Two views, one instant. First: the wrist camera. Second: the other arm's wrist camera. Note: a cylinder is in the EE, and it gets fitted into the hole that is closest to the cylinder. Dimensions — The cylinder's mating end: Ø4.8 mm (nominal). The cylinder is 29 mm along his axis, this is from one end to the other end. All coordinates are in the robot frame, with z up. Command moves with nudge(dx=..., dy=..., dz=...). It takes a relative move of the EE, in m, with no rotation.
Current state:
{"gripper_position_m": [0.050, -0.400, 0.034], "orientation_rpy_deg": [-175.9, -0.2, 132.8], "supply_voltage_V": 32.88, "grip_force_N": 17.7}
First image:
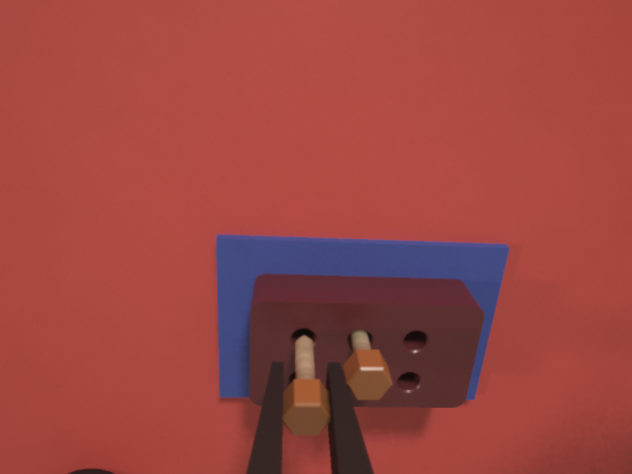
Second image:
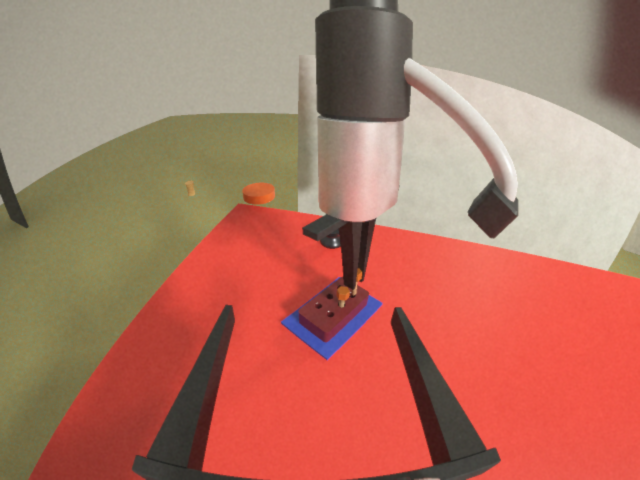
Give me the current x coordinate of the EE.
0.050
